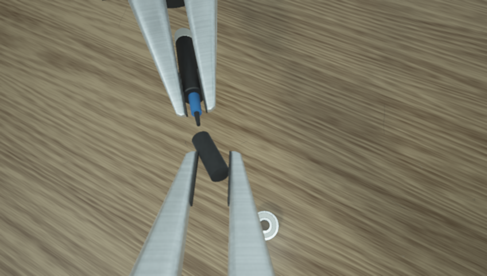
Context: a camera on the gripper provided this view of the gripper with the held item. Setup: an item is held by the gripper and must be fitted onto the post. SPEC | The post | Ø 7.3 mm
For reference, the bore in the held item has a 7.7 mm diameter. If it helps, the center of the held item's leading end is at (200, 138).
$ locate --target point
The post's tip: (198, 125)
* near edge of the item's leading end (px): (199, 131)
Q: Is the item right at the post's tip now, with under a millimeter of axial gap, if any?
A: no
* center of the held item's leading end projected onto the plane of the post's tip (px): (198, 122)
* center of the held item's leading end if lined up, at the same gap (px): (201, 140)
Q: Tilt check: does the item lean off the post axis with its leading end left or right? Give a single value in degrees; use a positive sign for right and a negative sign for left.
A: -14
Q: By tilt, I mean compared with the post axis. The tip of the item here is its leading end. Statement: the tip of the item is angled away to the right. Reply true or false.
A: false
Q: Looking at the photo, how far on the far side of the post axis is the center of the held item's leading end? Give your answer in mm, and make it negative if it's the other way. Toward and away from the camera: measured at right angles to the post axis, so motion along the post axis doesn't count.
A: -1.9
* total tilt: 14°
